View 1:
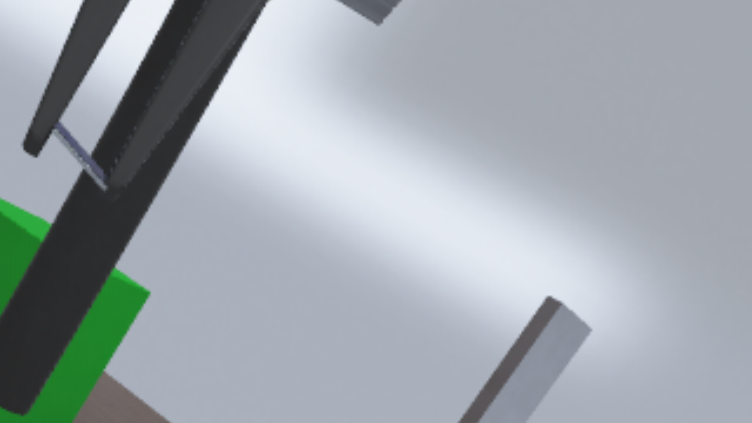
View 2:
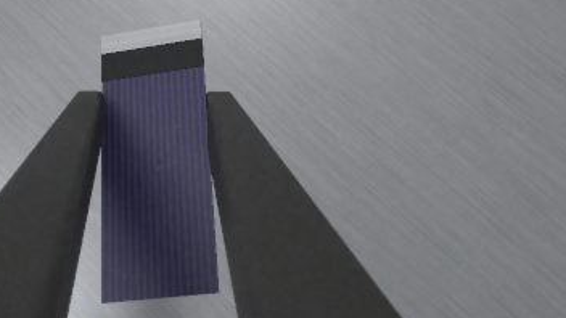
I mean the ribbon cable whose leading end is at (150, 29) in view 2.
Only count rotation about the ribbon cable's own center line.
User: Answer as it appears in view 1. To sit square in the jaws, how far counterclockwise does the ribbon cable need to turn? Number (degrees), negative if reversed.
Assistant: 17.8
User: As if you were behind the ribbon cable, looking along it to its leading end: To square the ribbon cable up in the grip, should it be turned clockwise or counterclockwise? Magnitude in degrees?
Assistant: Clockwise, 17.8°
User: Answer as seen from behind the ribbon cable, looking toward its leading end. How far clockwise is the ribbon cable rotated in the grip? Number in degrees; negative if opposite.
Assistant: -17.8
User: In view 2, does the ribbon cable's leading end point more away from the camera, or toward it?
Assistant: Away
